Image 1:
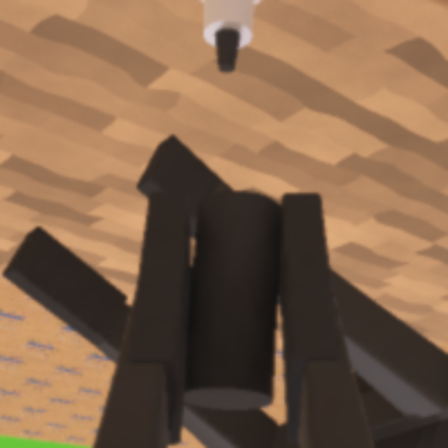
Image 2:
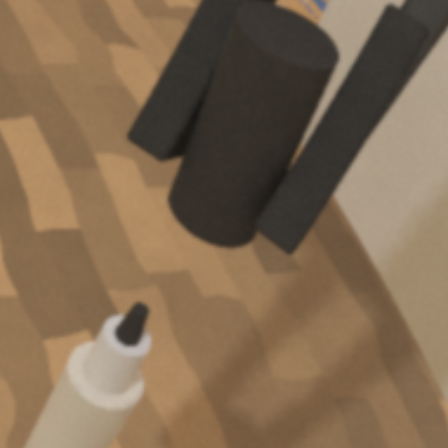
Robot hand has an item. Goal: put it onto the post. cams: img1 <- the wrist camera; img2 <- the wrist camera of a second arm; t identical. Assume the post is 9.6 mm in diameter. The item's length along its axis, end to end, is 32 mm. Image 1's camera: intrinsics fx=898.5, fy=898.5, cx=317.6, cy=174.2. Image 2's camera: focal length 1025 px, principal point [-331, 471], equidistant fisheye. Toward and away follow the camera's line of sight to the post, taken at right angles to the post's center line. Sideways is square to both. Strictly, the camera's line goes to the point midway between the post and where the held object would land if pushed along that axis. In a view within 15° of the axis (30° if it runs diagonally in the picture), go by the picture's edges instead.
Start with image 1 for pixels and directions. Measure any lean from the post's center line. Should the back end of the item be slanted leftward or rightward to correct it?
It should be slanted rightward.
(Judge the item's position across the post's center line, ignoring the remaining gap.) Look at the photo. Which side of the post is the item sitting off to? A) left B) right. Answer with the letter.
B
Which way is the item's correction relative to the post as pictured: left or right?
Left
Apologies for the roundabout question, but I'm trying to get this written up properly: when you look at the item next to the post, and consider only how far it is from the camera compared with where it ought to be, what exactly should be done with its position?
Move it closer to the camera
